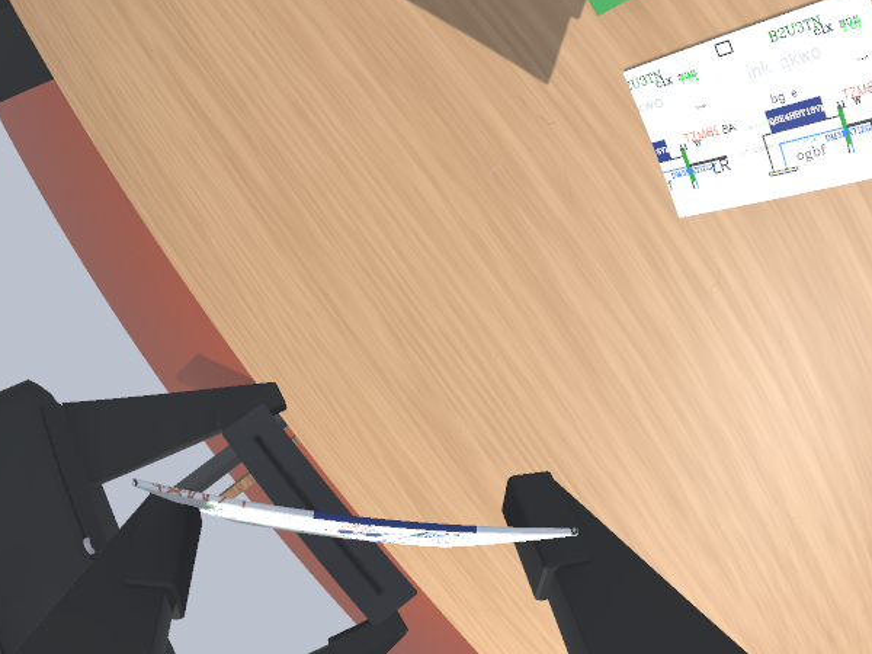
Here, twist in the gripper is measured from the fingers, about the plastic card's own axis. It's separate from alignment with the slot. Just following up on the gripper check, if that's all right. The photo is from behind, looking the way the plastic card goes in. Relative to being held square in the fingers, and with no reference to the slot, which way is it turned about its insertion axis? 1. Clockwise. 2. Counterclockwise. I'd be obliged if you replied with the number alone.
1
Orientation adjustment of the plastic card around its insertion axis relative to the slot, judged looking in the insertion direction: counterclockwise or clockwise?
clockwise
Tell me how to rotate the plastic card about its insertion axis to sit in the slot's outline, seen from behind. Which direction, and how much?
Clockwise, 45 degrees
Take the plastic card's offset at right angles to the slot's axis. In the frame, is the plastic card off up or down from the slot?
down
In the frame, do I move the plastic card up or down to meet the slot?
up
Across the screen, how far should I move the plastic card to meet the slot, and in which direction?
5.8 mm to the left
